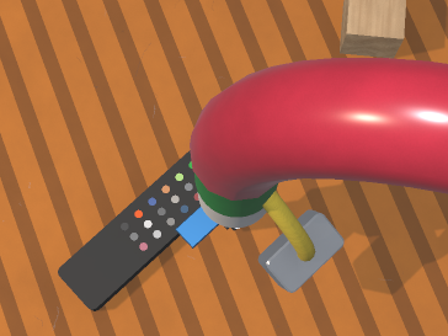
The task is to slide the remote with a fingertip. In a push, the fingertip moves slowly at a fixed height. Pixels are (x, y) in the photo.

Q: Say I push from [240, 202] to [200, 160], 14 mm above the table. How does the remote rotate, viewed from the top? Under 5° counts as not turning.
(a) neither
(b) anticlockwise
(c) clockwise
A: b
